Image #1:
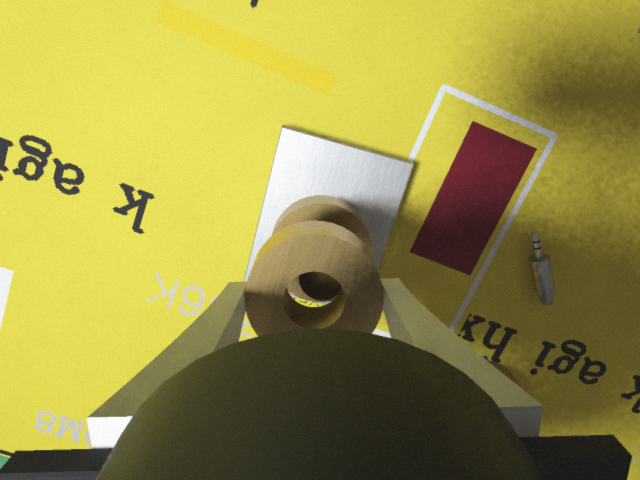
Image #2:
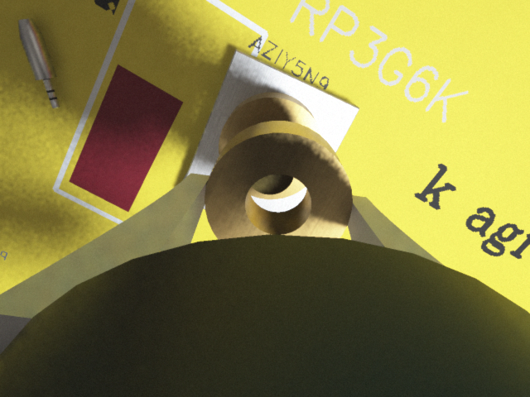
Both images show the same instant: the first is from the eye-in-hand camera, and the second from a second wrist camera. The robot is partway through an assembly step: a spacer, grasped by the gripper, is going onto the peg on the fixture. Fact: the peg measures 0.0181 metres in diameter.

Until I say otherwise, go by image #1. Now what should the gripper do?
Move the spacer 3 mm right and 2 mm away from the camera. Then guide it straight on.
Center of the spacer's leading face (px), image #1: (314, 281)
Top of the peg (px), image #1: (322, 278)
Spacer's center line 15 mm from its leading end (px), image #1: (314, 298)
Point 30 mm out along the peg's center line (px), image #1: (324, 313)
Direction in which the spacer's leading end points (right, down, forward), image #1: [-0.01, -0.29, 0.96]
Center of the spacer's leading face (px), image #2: (277, 185)
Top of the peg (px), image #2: (269, 172)
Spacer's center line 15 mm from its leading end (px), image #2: (278, 202)
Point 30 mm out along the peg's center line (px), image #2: (268, 204)
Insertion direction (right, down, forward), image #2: [0.03, -0.38, 0.92]
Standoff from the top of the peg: 7 mm
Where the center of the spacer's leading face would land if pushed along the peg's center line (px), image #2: (277, 178)
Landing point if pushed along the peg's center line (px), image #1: (313, 273)
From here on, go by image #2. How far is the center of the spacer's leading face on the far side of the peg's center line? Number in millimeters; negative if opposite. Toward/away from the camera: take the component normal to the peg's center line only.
2
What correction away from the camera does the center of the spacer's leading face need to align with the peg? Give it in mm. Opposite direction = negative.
-2
